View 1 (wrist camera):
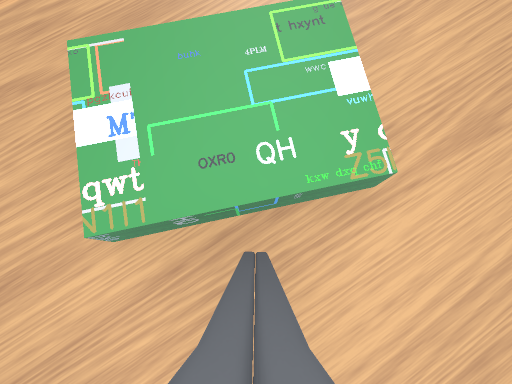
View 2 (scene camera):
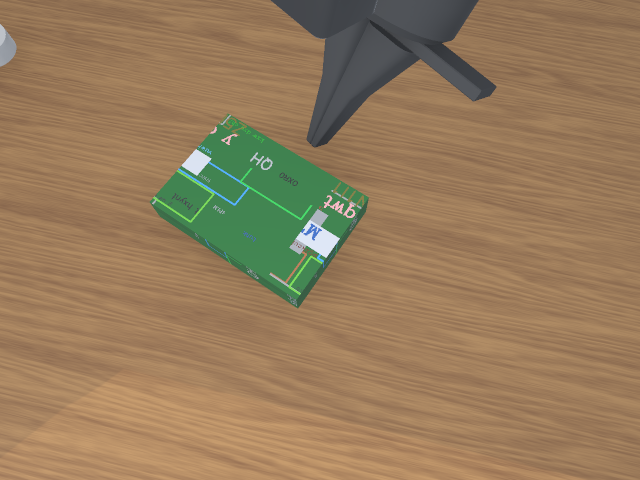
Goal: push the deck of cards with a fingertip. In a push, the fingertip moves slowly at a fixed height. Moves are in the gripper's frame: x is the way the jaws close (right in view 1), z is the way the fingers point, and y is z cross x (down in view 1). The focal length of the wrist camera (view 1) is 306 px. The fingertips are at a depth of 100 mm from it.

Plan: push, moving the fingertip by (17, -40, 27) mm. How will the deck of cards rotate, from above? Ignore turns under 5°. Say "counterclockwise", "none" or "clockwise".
counterclockwise
